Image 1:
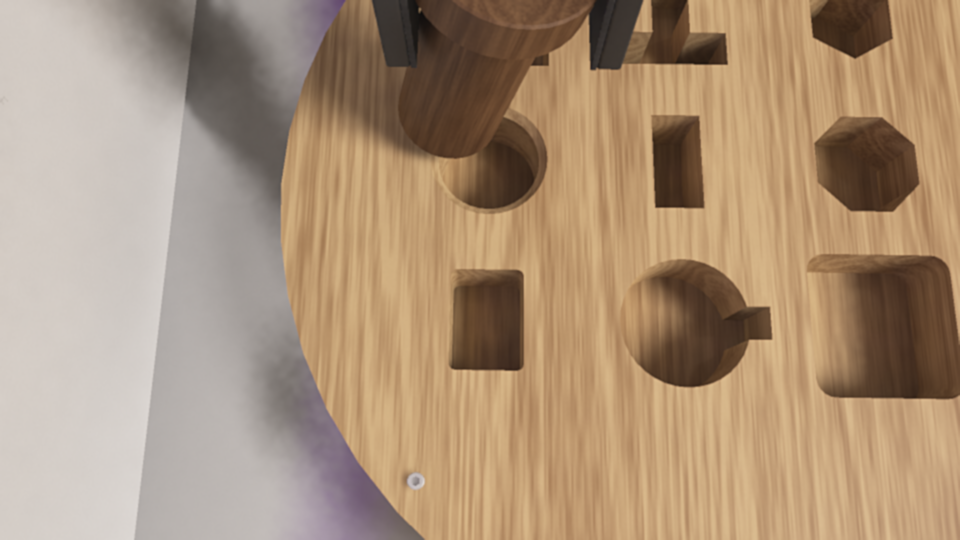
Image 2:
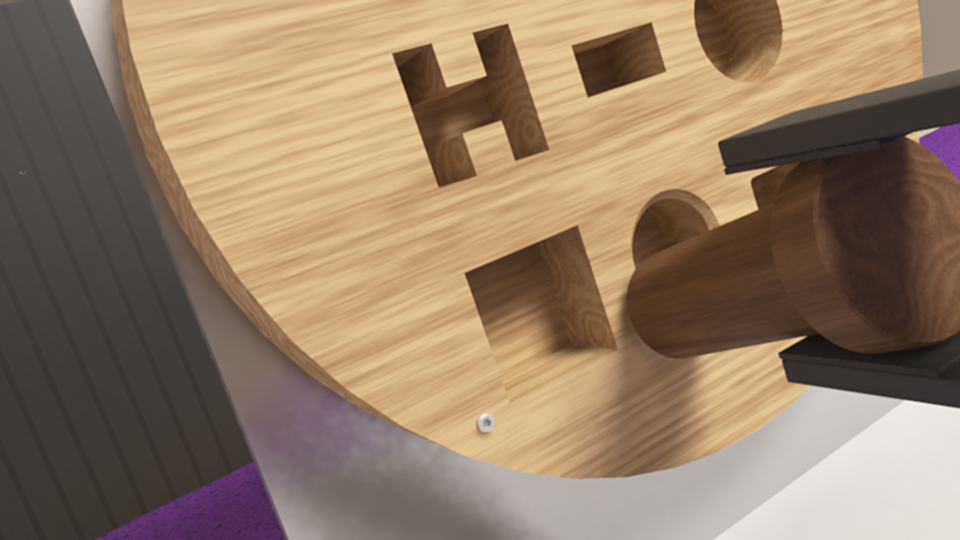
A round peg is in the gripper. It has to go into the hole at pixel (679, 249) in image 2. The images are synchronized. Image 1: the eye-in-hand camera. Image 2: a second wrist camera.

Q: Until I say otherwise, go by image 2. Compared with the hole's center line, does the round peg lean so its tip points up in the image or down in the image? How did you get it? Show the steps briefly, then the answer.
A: Tip at (671, 305)
50 mm back along its center line: (829, 257)
If it were straight, that would be at (859, 309)
The difference has a component of 52.5 px up in the image
At about 5.57 px/mm, that's 52.5 / 5.57 = 9.4 mm
Its back end leans asin(9.4 / 50) = 11° that way, so its tip points down in the image
Answer: Down

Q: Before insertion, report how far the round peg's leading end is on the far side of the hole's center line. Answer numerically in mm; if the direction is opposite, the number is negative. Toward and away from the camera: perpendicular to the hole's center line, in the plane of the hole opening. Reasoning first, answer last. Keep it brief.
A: Image 2: tip at (671, 305), hole at (679, 249)
Image 1: tip at (447, 114), hole at (488, 158)
Let g be the gap along the axis, d the offset away from image 2's camera, and s the offset downward in image 2
s ≈ 13.5 mm
In image 2 it looks -2.7 mm out along the axis: 0.67 g + 0.74 d - 0.04 s = -2.7
In image 1 it looks 10.9 mm out along the axis: 0.37 g - 0.88 d + 0.3 s = 10.9
Solving: g = 3.7 mm, d = -6.2 mm
Answer: -6.2

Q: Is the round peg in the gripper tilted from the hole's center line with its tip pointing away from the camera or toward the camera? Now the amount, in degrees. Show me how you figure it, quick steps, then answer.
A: If it were straight, the round peg would be seen about 41° from end-on
It's seen about 35° from end-on
Its back end leans 41 - 35 = 6° toward the camera, so its tip points away from the camera
Answer: Away, 6°
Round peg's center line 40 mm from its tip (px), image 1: (482, 24)
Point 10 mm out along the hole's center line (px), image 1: (489, 142)
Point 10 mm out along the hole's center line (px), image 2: (708, 247)
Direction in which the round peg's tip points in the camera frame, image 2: [-0.33, 0.21, 0.92]
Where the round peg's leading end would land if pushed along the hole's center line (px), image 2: (661, 305)
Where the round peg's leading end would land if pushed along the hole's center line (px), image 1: (448, 120)
